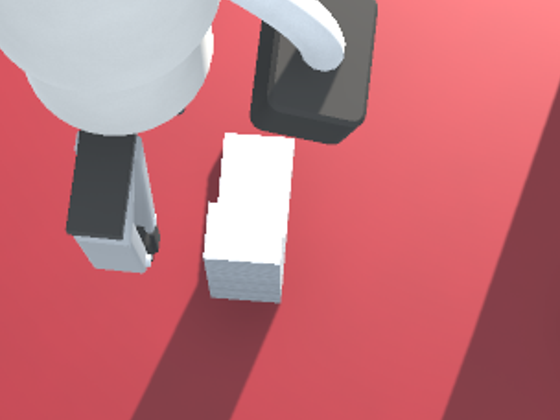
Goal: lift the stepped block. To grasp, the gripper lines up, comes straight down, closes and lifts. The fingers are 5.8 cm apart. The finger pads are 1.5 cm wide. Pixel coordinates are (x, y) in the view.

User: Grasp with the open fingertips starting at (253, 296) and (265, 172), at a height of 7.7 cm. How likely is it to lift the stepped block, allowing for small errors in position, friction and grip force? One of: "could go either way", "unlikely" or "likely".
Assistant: unlikely
